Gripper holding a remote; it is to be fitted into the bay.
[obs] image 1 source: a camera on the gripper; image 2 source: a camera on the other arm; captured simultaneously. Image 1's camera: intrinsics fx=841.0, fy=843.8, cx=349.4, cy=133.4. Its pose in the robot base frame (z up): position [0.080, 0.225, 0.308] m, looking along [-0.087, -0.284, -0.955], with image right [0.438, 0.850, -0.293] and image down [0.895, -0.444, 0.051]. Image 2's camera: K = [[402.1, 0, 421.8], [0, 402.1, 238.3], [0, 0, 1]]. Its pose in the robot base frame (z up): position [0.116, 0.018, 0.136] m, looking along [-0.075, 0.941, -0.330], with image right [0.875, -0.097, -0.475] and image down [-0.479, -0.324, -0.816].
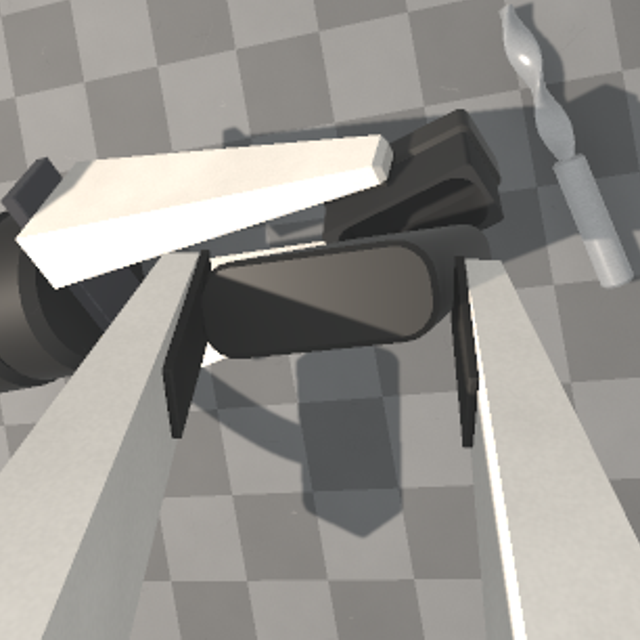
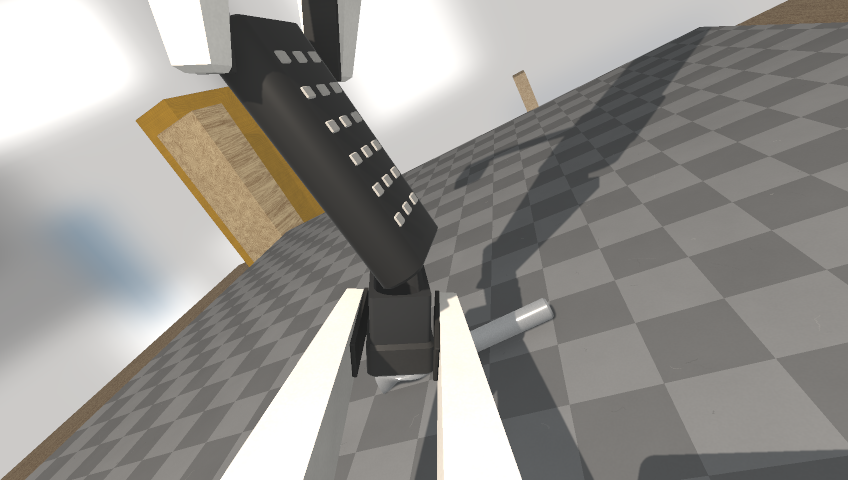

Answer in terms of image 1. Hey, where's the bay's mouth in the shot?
(411, 227)
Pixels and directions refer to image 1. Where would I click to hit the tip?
(412, 262)
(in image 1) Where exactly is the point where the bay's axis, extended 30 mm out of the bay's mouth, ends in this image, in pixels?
(414, 297)
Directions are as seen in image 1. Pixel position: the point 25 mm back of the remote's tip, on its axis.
(393, 269)
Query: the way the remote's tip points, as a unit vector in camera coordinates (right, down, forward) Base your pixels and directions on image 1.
[0.26, 0.07, 0.96]
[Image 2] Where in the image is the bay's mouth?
(397, 269)
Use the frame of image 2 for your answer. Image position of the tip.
(414, 256)
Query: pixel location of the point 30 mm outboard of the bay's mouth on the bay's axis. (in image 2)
(396, 192)
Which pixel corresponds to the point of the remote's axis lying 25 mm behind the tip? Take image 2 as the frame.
(374, 202)
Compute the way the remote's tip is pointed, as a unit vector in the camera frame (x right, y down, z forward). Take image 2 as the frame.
[0.56, 0.79, 0.24]
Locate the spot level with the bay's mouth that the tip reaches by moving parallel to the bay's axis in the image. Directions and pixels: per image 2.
(414, 272)
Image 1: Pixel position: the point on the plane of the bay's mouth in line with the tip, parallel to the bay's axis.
(411, 248)
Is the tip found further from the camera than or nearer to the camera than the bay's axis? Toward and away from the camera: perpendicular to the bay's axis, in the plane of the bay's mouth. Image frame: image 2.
nearer
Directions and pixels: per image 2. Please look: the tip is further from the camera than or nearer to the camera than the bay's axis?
nearer
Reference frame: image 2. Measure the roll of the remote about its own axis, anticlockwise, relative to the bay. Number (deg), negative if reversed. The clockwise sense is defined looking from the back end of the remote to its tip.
-19
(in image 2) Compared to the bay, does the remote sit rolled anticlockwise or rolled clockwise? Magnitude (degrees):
19 degrees clockwise
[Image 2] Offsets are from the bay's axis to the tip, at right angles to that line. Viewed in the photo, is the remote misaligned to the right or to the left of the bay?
Right
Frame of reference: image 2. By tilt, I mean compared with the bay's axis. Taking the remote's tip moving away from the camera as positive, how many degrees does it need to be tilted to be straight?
4°
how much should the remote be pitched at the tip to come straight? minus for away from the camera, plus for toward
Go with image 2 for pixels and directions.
-4°
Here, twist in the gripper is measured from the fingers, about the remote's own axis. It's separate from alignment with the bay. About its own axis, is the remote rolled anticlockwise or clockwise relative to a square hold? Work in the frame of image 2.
anticlockwise
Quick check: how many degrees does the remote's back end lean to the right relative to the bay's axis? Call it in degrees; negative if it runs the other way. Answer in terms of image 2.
-35
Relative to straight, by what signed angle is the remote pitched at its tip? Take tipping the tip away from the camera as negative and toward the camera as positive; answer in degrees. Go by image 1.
-33°
